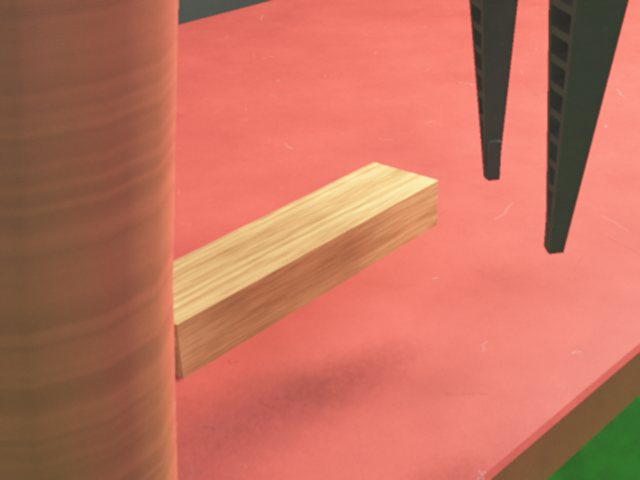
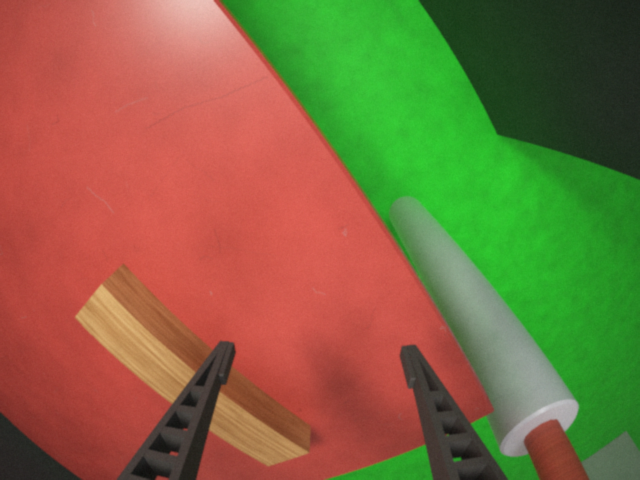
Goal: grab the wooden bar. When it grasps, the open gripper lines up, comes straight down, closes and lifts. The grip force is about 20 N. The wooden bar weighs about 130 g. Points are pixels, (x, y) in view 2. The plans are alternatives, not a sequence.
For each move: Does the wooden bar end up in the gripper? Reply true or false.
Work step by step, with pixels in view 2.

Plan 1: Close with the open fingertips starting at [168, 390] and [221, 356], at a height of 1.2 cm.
Way in: clear.
The fingers overlap it by 1.5 cm from their tips.
Width at the pads: 4.4 cm
Once gripped, the pads press on it head-on.
Weight: about 130 g
Center of mass: [200, 384], 0.9 cm horizontally from the middle of where it's gripped
The pads can hold that.
Answer: true

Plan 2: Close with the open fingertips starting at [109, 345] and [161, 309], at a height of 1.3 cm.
Way in: clear.
The fingers overlap it by 1.4 cm from their tips.
Width at the pads: 4.4 cm
Once gripped, the pads press on it about 5° from head-on.
Weight: about 130 g
Center of mass: [200, 384], 6.0 cm horizontally from the middle of where it's gripped
The pads can hold that.
Answer: true

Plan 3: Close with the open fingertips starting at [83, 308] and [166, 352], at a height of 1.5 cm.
Way in: a finger hits the wooden bar at [160, 362].
Answer: false
